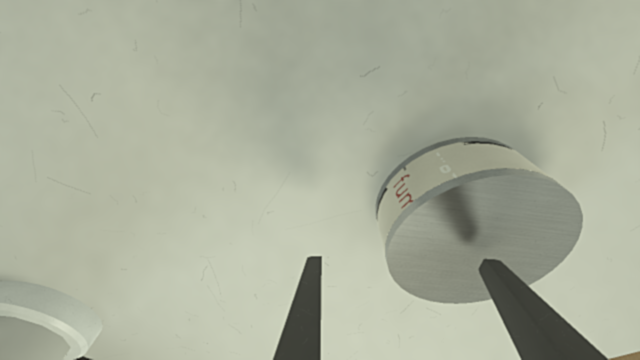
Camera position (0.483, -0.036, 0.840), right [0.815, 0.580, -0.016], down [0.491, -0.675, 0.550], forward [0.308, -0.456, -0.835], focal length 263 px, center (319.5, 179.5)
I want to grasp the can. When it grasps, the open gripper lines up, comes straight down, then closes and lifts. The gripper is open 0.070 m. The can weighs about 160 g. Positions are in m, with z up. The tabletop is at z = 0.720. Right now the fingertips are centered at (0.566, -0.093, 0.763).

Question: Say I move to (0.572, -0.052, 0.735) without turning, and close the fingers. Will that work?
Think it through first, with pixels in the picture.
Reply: Open fingertips: (383, 171) and (534, 173)
Their height above the table: 0.015 m
Way in: a finger hits the can at (562, 205).
Answer: No

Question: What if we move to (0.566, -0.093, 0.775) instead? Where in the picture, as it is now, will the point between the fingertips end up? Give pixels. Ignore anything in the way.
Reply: (408, 287)

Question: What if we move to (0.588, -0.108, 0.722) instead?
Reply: (393, 237)

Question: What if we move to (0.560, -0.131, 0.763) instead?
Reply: (337, 298)

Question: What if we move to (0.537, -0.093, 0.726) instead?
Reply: (345, 184)

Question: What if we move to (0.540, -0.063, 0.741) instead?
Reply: (394, 160)

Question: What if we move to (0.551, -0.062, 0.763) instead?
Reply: (431, 203)
